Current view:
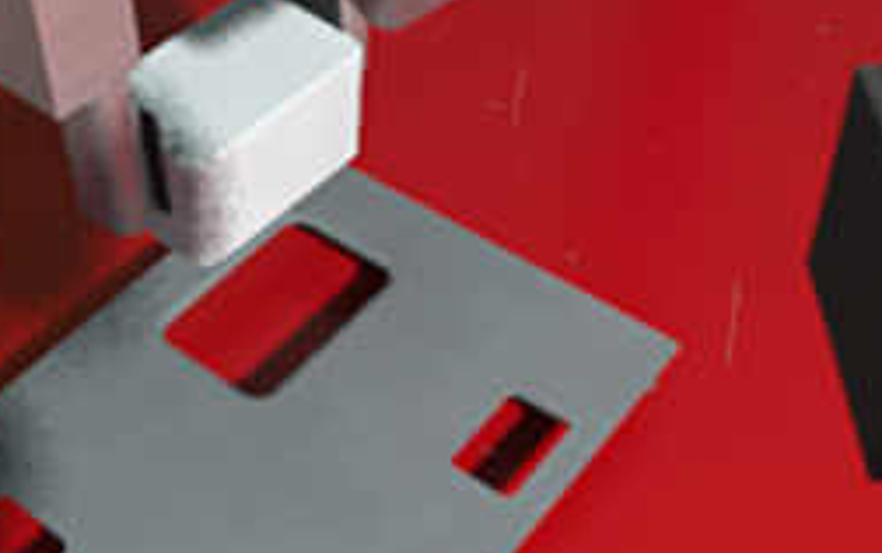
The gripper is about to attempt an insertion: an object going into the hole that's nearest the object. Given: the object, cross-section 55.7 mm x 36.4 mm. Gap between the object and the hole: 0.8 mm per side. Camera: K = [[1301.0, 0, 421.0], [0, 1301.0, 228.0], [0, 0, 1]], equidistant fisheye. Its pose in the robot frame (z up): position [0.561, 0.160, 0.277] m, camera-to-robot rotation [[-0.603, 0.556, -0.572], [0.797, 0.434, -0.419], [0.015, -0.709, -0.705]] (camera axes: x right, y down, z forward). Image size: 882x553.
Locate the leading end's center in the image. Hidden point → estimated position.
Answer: [234, 173]
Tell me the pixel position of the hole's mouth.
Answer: [277, 301]
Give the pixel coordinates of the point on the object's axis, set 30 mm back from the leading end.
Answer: [229, 79]
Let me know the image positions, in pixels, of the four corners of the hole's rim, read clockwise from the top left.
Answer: [153, 331], [294, 211], [399, 271], [259, 402]
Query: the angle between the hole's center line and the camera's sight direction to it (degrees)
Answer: 42°
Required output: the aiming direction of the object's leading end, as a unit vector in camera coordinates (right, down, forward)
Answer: [-0.06, 0.68, 0.73]
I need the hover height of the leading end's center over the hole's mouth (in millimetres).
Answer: 46.0 mm
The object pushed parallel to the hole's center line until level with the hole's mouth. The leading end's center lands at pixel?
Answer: [249, 299]
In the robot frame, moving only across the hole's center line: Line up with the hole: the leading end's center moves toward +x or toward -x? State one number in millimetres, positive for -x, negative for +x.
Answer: 4.5
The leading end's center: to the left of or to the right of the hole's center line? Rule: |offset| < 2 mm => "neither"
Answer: left
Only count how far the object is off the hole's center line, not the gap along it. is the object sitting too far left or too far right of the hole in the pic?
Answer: too far left
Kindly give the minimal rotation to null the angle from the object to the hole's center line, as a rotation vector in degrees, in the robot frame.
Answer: [4, 0, 0]
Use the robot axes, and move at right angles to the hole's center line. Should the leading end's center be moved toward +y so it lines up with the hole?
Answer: yes
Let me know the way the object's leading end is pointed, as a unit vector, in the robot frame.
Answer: [0.00, -0.06, -1.00]
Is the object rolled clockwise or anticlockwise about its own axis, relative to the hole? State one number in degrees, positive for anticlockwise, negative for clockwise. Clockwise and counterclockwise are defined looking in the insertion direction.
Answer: -1
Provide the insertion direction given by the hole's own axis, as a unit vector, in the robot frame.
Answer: [0.00, 0.00, -1.00]
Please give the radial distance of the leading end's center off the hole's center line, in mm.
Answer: 7.8 mm
